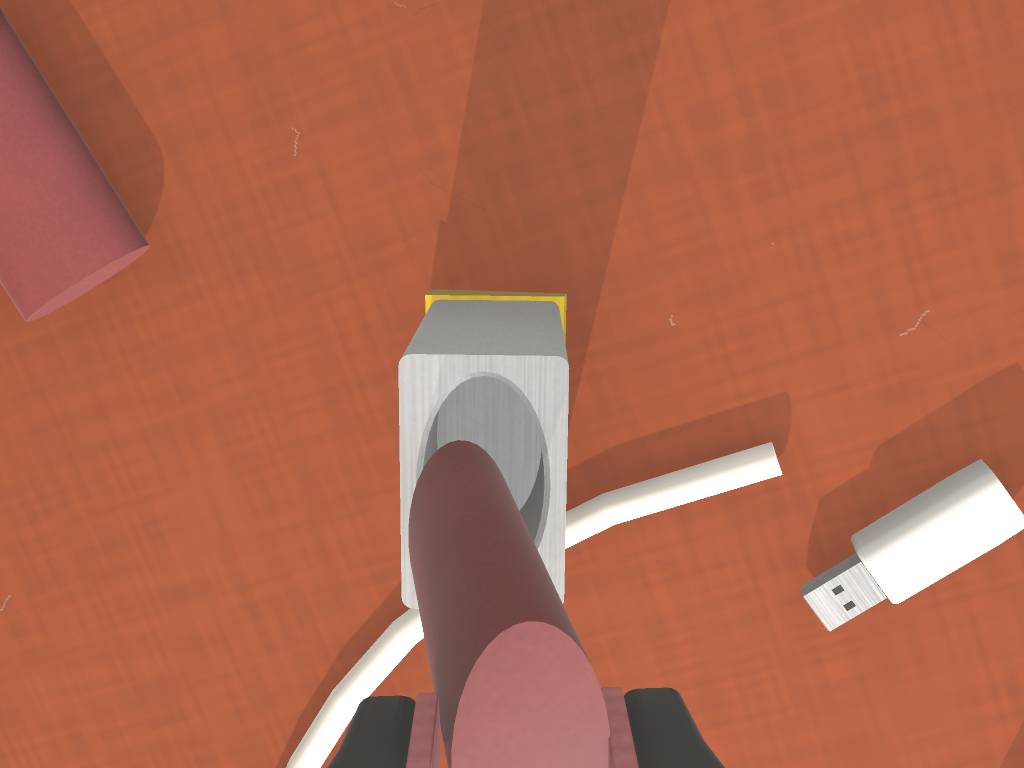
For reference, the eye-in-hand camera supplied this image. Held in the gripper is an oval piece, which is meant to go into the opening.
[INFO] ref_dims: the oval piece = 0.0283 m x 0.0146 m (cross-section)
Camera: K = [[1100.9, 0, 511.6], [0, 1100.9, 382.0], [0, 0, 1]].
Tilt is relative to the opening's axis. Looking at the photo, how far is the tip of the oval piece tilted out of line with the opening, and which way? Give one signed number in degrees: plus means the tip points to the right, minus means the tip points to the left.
-10°
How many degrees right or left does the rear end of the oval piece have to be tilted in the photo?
10° left.
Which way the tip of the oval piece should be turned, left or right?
It should be turned to the right.
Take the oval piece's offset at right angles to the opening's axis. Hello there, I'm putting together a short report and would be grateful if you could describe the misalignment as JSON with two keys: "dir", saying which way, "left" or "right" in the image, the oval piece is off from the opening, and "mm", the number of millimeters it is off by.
{"dir": "left", "mm": 1.7}
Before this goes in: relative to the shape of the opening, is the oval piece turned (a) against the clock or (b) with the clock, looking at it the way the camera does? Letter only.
a
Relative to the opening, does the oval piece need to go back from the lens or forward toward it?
Forward toward the lens, 6.7 mm.
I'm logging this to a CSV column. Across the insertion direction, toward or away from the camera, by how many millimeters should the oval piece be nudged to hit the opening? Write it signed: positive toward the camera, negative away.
6.7
